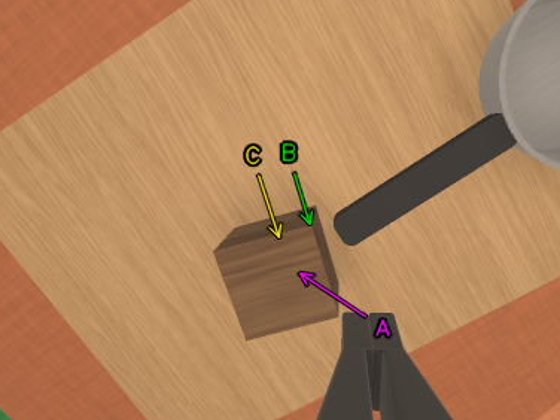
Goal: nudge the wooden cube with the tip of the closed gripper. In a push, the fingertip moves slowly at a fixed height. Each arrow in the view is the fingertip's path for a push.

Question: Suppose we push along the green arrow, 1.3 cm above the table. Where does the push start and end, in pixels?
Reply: From [294, 173] to [309, 224]

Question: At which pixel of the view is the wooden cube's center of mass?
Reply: [283, 269]

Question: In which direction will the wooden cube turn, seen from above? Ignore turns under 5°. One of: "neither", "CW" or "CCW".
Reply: CW
